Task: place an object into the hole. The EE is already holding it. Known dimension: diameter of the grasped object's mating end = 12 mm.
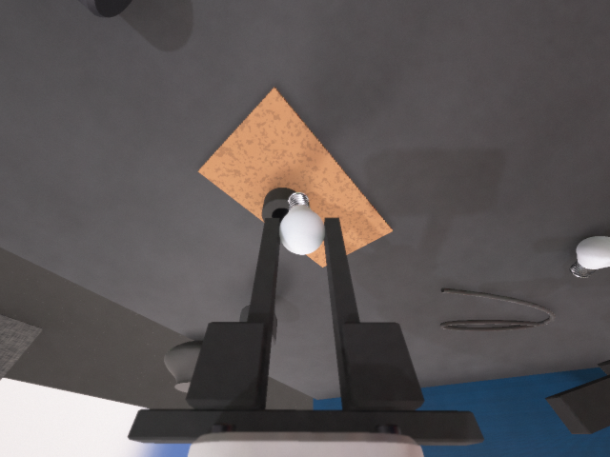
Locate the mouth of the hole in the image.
(282, 216)
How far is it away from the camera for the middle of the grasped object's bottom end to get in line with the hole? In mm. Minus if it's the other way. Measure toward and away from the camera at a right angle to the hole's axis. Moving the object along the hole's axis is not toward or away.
15
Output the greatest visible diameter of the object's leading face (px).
20
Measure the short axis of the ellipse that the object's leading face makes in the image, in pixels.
16
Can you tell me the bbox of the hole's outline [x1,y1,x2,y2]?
[271, 207, 292, 224]
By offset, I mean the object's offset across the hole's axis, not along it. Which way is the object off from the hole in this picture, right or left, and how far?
Right, 9 mm
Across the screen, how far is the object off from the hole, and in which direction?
9 mm to the right
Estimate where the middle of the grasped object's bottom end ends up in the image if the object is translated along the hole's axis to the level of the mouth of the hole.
(298, 197)
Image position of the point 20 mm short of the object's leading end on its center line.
(301, 223)
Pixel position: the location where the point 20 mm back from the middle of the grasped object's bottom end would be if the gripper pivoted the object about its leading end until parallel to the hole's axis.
(298, 222)
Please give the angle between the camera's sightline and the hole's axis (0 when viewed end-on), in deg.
39
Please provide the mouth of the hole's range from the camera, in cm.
14.5 cm
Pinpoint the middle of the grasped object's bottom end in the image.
(298, 199)
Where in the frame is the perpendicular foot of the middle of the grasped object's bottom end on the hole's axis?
(282, 218)
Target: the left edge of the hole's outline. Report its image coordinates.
(271, 215)
